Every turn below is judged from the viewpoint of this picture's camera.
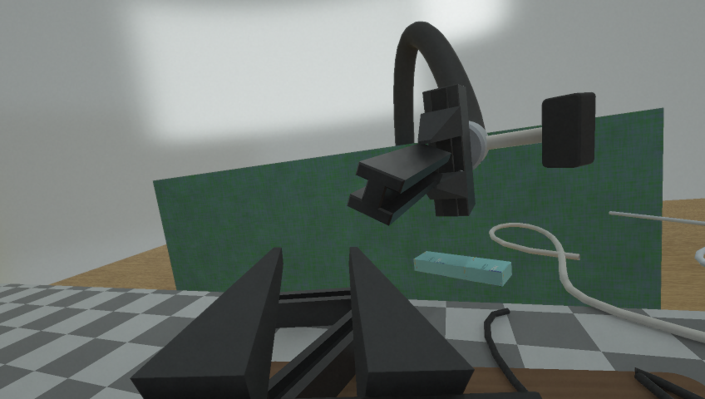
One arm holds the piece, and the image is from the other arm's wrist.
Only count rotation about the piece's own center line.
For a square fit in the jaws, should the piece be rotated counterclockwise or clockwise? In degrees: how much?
counterclockwise, 26.7°

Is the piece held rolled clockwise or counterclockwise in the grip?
clockwise
